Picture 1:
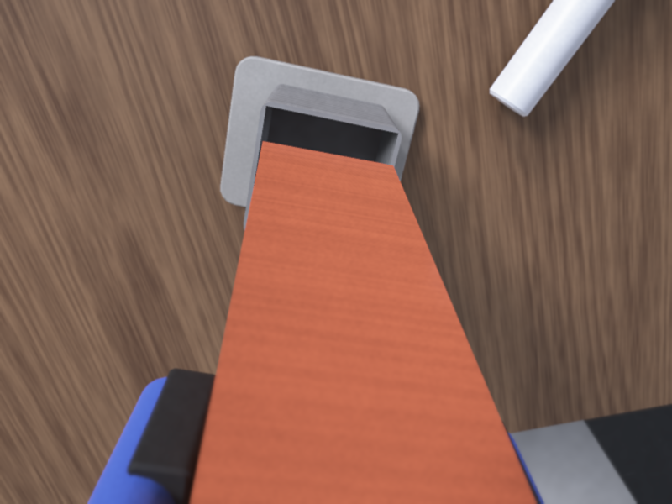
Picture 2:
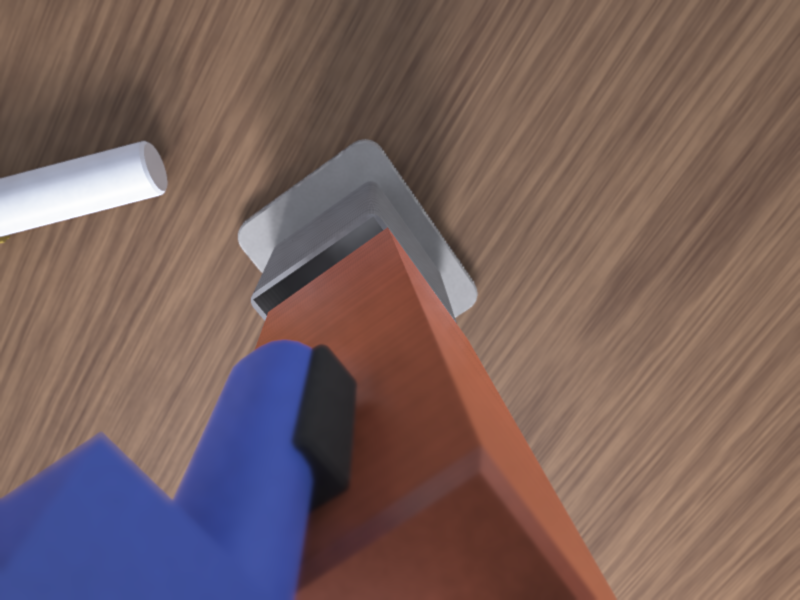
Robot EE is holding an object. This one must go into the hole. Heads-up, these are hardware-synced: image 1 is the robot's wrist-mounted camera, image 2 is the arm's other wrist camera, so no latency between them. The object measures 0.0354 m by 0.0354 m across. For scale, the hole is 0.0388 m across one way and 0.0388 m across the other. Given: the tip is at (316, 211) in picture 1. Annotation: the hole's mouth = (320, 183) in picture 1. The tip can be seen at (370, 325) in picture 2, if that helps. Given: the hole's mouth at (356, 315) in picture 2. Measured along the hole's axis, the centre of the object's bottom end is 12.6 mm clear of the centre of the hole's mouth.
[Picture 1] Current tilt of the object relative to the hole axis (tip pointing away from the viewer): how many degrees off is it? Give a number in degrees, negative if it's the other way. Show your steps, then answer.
Tip at (316, 211)
50 mm back along its center line: (322, 315)
If it were straight, that would be at (313, 295)
The difference has a component of 20.6 px away from the viewer
At about 4.37 px/mm, that's 20.6 / 4.37 = 4.7 mm
Its rear end leans asin(4.7 / 50) = 5° that way, so its tip points toward the viewer
Final answer: -5
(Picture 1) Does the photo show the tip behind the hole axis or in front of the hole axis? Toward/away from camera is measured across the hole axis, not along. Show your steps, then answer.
Picture 1: tip at (316, 211), hole at (320, 183)
Picture 2: tip at (370, 325), hole at (356, 315)
Let g be the gap along the axis, d the offset away from picture 1's camera, and s the offset to the right in picture 1
s ≈ -0.8 mm
In picture 1 it looks 7.8 mm out along the axis: 0.28 g + 0.96 d + 0.01 s = 7.8
In picture 2 it looks 2.3 mm out along the axis: 0.38 g - 0.68 d - 0.63 s = 2.3
Solving: g = 12.7 mm, d = 4.4 mm
Final answer: Behind
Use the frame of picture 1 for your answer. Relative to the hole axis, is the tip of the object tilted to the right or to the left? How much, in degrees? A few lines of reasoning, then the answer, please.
Tip at (316, 211)
50 mm back along its center line: (322, 315)
If it were straight, that would be at (313, 295)
The difference has a component of 9.8 px to the right
At about 4.99 px/mm, that's 9.8 / 4.99 = 2.0 mm
Its rear end leans asin(2.0 / 50) = 2° that way, so its tip points to the left
Final answer: 2° left
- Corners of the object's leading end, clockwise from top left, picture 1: (266, 145), (387, 167), (359, 269), (250, 252)
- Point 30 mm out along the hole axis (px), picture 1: (319, 217)
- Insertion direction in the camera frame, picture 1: [-0.02, -0.40, 0.92]
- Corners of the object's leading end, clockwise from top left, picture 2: (275, 311), (386, 233), (461, 338), (355, 410)
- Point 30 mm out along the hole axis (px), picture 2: (354, 366)
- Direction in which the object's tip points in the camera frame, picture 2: [-0.09, -0.27, 0.96]
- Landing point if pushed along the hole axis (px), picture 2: (370, 306)
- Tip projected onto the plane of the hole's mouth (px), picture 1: (316, 197)
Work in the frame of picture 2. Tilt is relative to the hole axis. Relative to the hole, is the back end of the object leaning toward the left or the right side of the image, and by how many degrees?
Toward the right side, 2 degrees
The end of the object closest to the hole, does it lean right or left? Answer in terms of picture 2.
It leans left.
